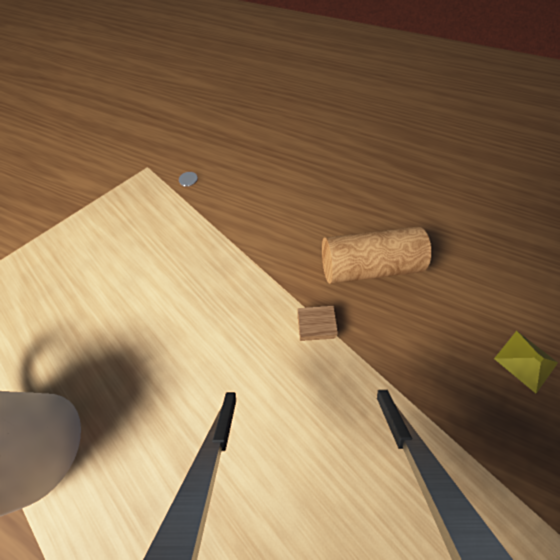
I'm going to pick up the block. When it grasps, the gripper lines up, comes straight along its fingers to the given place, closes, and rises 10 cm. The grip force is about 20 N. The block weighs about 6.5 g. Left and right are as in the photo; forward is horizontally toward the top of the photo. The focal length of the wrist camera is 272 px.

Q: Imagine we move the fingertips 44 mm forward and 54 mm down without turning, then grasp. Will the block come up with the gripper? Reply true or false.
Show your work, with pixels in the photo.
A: Open fingertips: (251, 340) and (349, 338)
Their height above the table: 7 mm
Way in: clear.
The fingers overlap it by 1 mm from their tips.
They only catch its edge, so the first finger pushes it aside.
Answer: false
